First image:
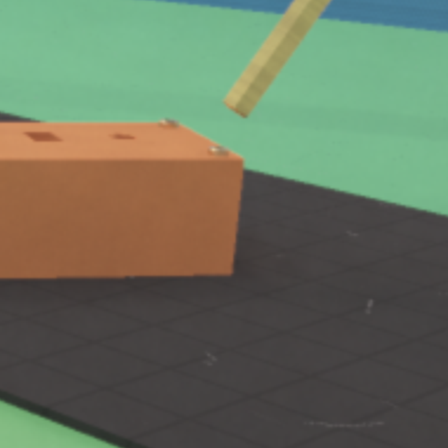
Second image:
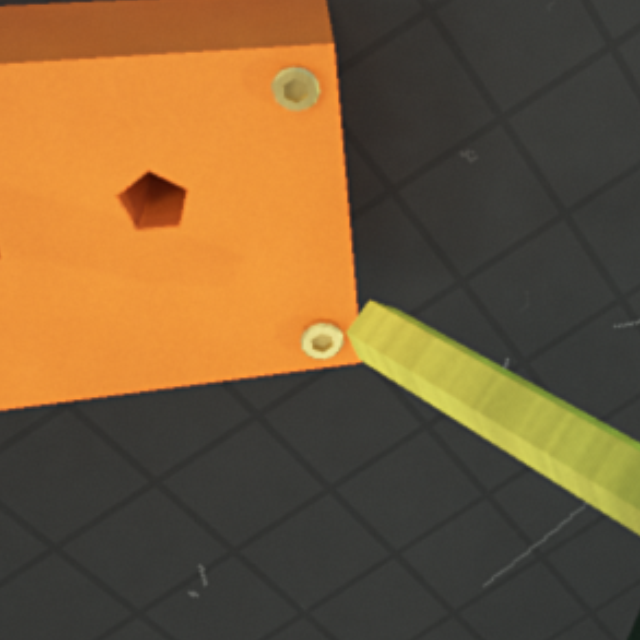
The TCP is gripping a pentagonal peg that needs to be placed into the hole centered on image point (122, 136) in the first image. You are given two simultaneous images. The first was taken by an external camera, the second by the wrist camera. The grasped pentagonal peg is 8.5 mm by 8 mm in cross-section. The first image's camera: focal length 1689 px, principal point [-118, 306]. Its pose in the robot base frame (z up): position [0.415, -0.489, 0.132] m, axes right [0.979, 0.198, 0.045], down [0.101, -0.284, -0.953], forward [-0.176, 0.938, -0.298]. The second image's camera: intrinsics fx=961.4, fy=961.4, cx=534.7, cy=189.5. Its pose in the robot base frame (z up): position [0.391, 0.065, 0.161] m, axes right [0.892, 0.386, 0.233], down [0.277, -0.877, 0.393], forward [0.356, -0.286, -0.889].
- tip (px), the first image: [234, 111]
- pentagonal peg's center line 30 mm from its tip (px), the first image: [297, 23]
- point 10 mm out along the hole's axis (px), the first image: [125, 103]
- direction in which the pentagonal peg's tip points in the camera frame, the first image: [-0.56, 0.82, 0.12]
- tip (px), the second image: [370, 327]
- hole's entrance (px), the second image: [154, 203]
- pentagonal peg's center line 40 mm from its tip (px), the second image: [590, 456]
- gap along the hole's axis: 11 mm
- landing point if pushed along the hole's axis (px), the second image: [364, 288]
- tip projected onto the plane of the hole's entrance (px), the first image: [230, 148]
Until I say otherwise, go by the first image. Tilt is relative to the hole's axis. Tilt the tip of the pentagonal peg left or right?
Right
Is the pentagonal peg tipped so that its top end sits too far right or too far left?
right
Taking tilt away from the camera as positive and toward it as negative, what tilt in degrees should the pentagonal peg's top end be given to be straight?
-15°
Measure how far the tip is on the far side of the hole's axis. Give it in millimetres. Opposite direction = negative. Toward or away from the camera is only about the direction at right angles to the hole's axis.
-5
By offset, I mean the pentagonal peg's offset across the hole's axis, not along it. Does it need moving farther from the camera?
Yes.
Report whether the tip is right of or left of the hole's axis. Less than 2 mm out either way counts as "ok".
right
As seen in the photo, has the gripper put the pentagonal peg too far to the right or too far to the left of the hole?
It has put it too far to the right.
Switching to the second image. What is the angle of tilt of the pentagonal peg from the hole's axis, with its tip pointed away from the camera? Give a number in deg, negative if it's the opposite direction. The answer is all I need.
6
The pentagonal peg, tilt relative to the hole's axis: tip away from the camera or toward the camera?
away
